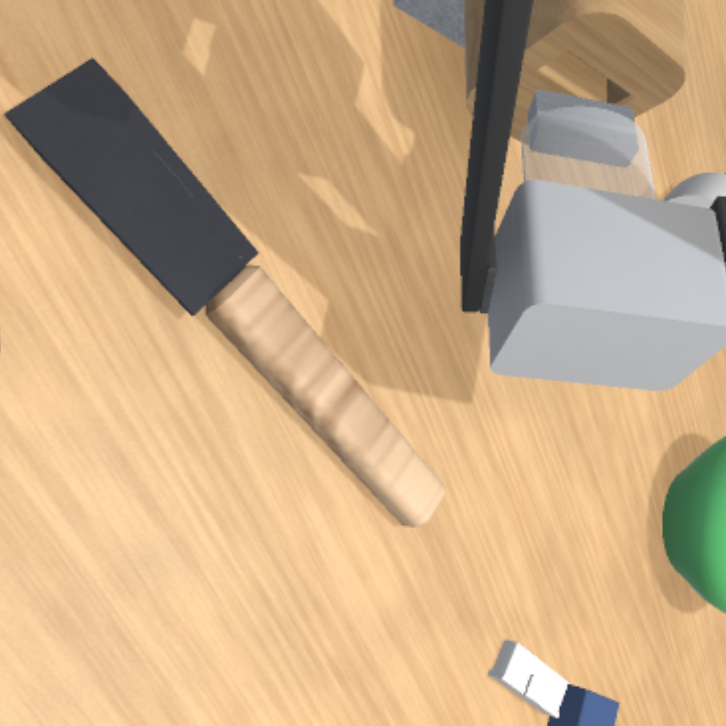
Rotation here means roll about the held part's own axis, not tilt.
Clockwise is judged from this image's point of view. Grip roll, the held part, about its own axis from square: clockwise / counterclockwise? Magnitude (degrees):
clockwise, 11 degrees
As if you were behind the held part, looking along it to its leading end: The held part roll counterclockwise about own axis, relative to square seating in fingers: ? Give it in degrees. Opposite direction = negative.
-11
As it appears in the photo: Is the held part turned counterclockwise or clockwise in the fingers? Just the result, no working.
clockwise
